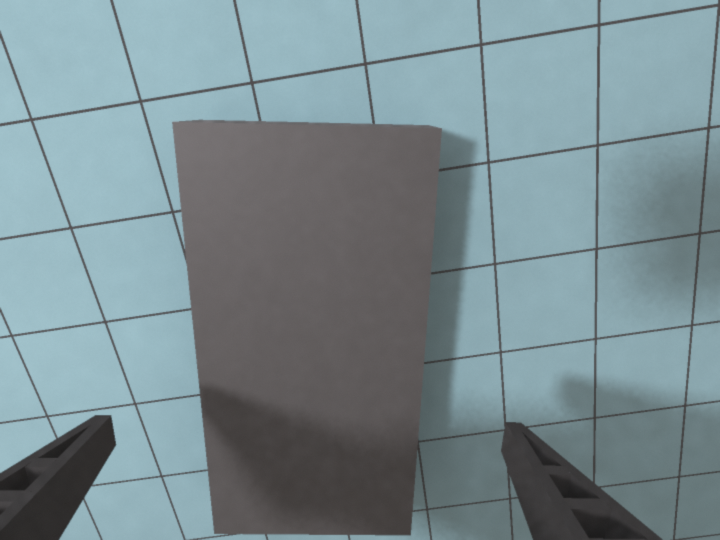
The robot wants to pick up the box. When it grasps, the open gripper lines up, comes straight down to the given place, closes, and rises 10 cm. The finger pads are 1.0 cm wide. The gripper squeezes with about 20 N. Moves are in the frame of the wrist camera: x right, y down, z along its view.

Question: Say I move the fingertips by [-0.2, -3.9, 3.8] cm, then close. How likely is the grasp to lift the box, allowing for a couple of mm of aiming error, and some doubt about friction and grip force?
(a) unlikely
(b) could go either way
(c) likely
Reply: c

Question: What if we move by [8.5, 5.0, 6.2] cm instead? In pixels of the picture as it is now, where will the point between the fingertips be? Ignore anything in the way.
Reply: [534, 502]

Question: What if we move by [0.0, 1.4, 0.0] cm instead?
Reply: [310, 482]
